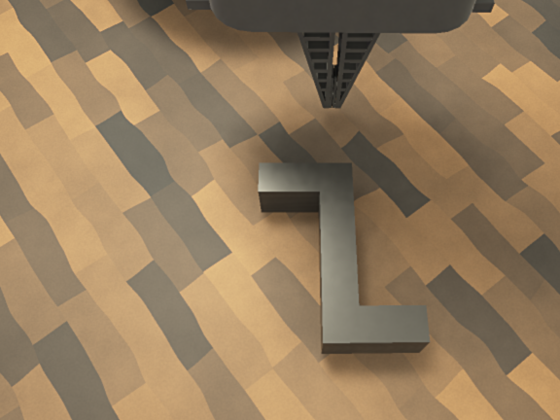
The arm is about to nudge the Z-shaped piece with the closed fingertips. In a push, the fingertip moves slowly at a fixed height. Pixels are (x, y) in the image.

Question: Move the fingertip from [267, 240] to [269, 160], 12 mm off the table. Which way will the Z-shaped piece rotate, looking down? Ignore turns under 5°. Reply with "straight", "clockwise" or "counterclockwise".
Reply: clockwise

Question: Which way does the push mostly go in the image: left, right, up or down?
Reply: up
